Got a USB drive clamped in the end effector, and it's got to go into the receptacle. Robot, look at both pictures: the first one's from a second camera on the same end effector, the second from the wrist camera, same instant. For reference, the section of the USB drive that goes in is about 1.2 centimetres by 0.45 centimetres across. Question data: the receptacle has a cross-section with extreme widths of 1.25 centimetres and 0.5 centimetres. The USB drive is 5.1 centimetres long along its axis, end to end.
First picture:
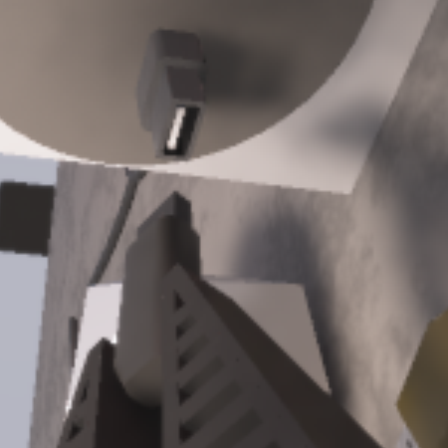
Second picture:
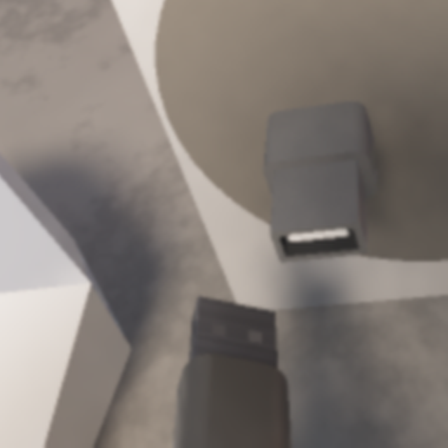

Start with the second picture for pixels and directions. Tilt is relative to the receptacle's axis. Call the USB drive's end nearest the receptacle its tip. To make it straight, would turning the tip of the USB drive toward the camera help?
Yes

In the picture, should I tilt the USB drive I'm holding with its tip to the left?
No

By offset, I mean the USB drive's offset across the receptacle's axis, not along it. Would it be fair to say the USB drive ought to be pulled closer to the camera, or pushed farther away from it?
pulled

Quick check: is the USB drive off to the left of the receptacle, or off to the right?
It's off to the left.

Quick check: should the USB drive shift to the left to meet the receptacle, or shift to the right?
It should shift to the right.

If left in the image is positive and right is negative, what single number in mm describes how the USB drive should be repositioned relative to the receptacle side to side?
-12.6 mm

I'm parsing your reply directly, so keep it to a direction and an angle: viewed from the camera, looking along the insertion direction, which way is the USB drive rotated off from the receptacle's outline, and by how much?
clockwise 28.5°

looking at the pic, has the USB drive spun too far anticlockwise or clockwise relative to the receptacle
clockwise
